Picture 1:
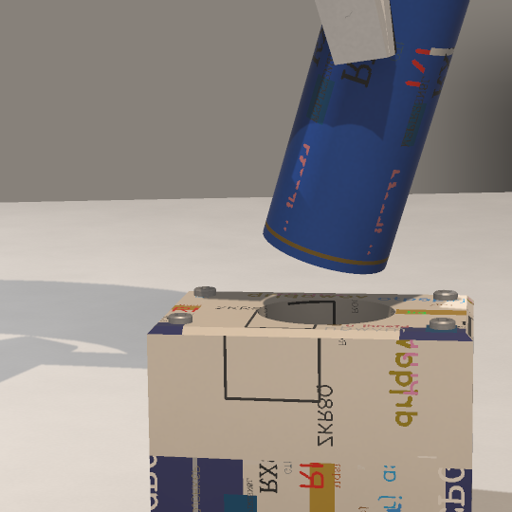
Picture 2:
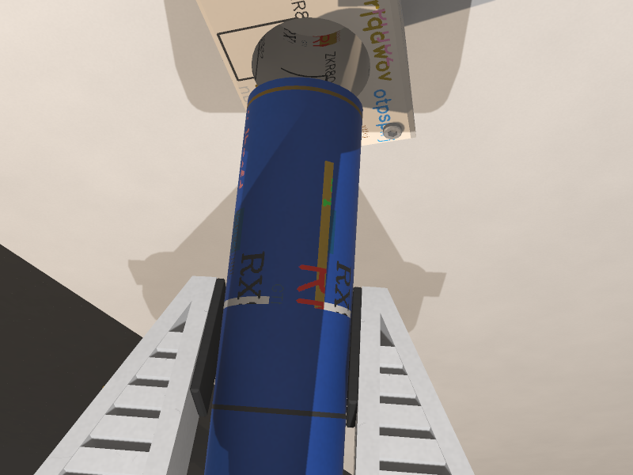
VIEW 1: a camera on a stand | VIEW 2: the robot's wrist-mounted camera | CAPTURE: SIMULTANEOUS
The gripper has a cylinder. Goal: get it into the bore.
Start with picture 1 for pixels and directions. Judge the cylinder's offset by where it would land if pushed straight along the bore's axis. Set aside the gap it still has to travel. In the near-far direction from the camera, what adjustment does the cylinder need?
Move it farther from the camera.
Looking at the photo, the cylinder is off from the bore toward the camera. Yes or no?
Yes
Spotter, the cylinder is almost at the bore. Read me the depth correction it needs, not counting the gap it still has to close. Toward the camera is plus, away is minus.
-0.9 mm
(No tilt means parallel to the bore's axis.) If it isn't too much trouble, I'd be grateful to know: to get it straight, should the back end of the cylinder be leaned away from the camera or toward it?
Away
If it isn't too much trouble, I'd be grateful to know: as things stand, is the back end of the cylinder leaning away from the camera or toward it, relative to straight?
Toward
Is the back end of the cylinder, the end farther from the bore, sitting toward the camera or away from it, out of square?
Toward the camera
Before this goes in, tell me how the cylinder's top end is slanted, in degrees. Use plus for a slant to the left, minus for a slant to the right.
-16.0°
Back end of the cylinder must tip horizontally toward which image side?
Left
